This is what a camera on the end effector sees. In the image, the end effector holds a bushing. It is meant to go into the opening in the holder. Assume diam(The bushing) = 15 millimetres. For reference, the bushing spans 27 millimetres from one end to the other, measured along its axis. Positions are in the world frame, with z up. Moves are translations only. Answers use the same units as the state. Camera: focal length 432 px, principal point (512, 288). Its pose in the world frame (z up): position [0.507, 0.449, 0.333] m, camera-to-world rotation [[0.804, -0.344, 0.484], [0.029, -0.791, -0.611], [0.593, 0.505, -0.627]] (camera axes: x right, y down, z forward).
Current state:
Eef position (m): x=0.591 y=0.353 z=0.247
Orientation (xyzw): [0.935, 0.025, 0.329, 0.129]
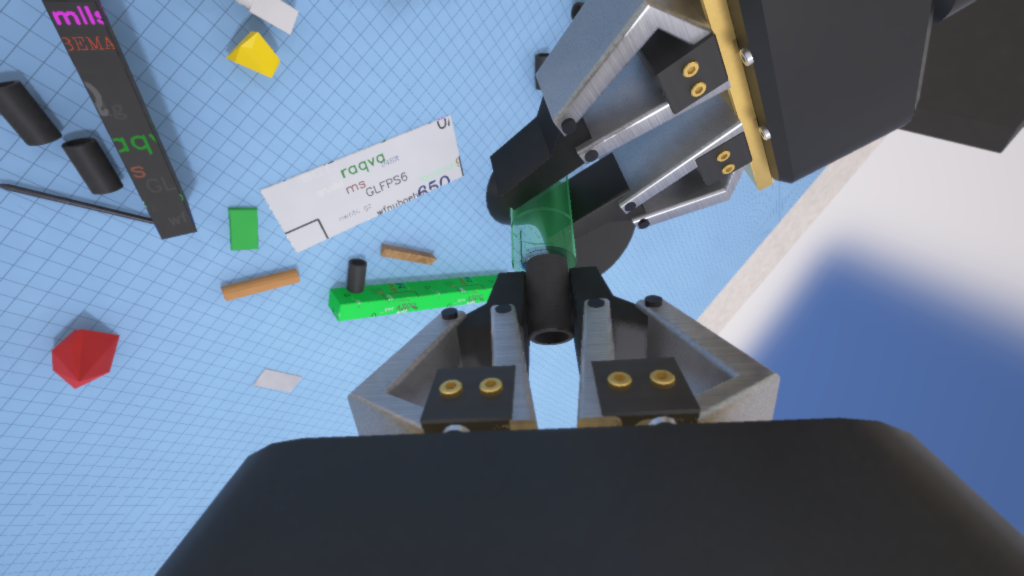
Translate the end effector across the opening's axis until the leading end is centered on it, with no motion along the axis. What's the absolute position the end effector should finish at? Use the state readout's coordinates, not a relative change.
x=0.592 y=0.349 z=0.245
